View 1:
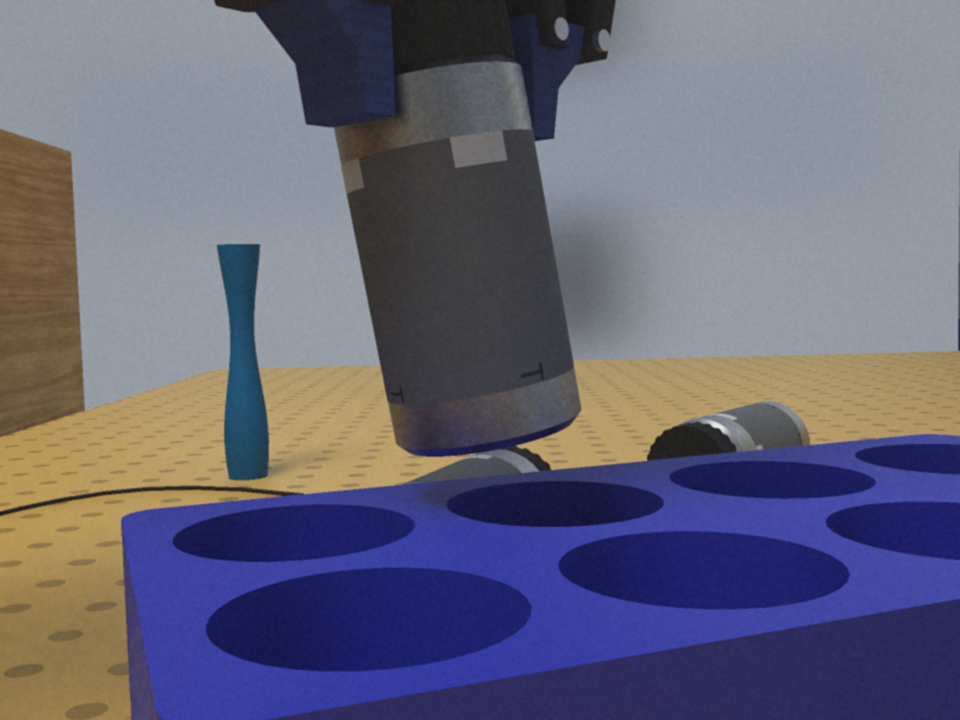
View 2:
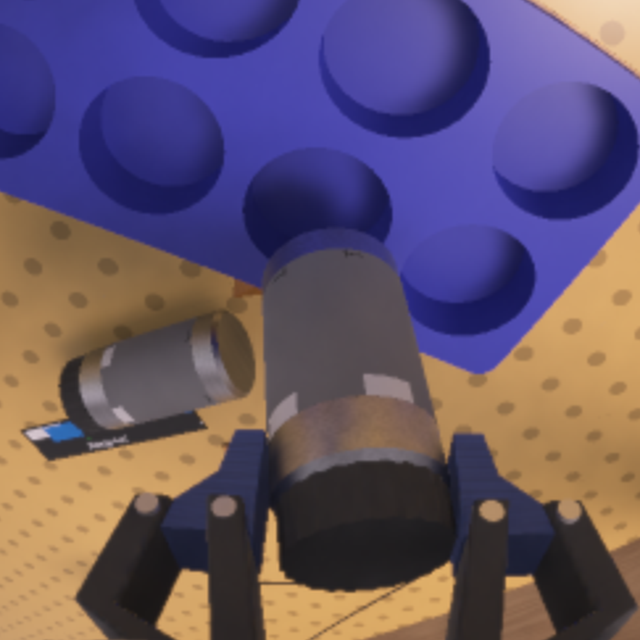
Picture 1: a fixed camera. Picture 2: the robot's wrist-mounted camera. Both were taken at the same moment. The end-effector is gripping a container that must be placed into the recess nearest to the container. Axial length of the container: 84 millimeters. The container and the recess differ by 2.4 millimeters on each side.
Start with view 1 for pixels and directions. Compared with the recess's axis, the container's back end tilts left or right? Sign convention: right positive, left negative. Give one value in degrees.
-9
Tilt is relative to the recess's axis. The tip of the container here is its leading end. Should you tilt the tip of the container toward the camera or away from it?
toward
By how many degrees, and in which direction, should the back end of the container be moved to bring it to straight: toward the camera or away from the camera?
3°, away from the camera
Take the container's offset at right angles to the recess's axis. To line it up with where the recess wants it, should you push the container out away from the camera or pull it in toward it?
Pull in
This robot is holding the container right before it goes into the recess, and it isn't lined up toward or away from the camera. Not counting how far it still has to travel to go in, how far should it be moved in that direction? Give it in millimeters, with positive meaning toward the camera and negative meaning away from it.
+5.3 mm
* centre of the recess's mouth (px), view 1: [554, 501]
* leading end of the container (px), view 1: [490, 433]
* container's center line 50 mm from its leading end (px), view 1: [444, 189]
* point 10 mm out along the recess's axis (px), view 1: [553, 451]
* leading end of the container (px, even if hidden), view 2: [329, 278]
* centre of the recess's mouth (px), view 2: [317, 215]
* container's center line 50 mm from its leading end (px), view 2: [350, 421]
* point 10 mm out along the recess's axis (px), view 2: [314, 233]
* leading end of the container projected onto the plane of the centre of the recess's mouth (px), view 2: [332, 253]
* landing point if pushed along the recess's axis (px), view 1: [491, 497]
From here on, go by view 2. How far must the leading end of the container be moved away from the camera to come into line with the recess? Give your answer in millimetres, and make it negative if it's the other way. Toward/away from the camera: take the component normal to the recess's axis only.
-12.5
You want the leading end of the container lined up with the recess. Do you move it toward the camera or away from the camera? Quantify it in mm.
toward, 12.5 mm
